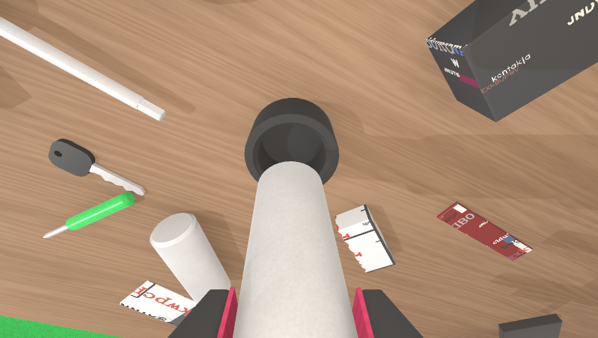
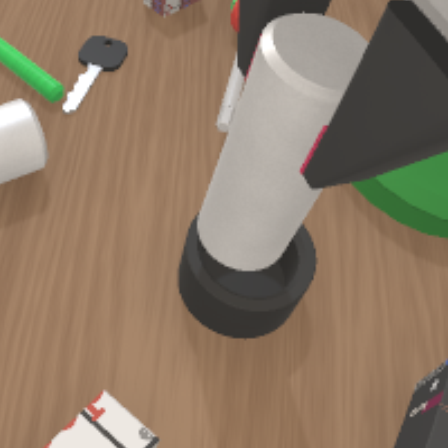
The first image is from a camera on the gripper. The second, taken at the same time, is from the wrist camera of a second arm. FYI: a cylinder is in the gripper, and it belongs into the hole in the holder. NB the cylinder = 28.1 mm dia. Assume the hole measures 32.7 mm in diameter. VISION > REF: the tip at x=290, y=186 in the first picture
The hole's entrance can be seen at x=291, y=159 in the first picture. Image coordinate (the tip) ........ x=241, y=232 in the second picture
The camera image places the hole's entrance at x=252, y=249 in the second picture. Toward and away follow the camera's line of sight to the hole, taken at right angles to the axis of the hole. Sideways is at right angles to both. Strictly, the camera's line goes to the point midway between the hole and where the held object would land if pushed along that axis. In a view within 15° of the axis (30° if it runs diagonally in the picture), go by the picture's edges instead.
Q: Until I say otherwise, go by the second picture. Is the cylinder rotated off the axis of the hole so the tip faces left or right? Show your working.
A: Tip at x=241, y=232
50 mm back along its center line: x=291, y=127
If it were straight, that would be at x=281, y=121
The difference has a component of 11.4 px right
At about 4.15 px/mm, that's 11.4 / 4.15 = 2.7 mm
Its rear end leans asin(2.7 / 50) = 3° that way, so its tip points left
Answer: Left
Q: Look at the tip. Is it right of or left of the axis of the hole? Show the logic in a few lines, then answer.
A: Tip at x=241, y=232, hole at x=252, y=249
Gap along the axis ≈ 11.9 mm
Pushed straight in, it lands at x=233, y=252
Its miss has a component of 16.6 px left
Scale that way ≈ 3.08 px/mm
Offset = 16.6 / 3.08 = 5.4 mm
Answer: Left
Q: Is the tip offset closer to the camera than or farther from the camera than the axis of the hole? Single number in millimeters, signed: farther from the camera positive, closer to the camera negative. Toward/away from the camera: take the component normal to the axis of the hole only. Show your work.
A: The second picture: tip at x=241, y=232, hole at x=252, y=249
The first picture: tip at x=290, y=186, hole at x=291, y=159
Let g be the gap along the axis, d the offset away from the second picture's camera, and s the offset to the right in the second picture
s ≈ -5.4 mm
In the second picture it looks 3.1 mm out along the axis: 0.56 g + 0.83 d + 0.02 s = 3.1
In the first picture it looks 12.0 mm out along the axis: 0.53 g - 0.55 d - 0.65 s = 12.0
Solving: g = 11.8 mm, d = -4.1 mm
Answer: -4.1
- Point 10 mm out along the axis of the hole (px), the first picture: x=291, y=171
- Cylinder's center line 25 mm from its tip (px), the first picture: x=291, y=228
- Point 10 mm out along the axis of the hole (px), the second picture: x=259, y=232
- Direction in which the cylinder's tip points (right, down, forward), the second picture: [-0.07, 0.49, 0.87]
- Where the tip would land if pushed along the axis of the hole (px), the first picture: x=290, y=171
